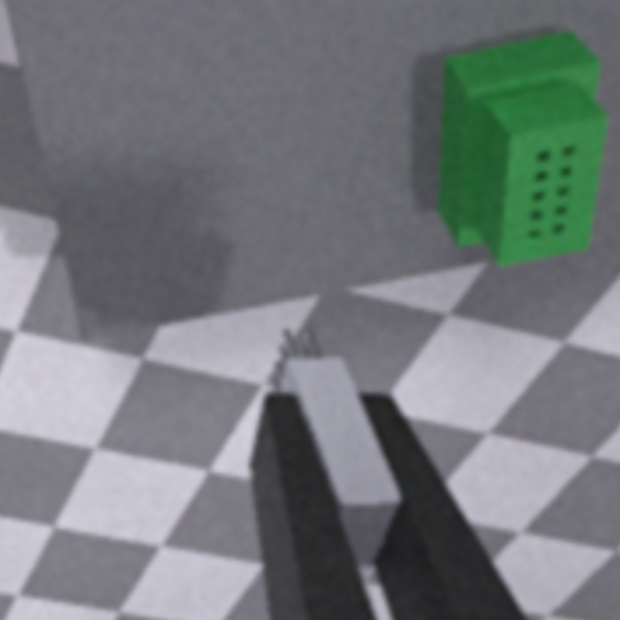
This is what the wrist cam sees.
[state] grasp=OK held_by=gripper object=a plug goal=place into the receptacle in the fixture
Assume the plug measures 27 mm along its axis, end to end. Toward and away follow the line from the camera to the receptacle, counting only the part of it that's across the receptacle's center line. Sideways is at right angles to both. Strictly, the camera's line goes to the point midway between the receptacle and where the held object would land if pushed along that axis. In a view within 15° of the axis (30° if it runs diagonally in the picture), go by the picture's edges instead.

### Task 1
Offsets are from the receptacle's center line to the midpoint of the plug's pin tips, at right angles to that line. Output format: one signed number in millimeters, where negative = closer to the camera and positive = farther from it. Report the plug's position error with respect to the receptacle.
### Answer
5
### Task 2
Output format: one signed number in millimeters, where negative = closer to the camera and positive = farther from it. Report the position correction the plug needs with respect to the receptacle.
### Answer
-5
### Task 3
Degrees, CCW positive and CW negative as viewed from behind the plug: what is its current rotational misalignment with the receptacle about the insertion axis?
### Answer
-13°
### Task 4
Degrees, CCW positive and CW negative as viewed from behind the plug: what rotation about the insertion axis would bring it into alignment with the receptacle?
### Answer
13°
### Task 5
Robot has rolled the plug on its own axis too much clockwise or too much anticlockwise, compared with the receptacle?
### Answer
clockwise
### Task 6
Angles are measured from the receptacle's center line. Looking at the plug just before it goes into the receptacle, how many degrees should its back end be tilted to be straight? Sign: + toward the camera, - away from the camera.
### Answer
+3°
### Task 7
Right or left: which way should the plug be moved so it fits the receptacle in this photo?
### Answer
right
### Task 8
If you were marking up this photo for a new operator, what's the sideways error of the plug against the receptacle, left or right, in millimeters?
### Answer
Left, 33 mm
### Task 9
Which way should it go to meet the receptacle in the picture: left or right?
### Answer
Right
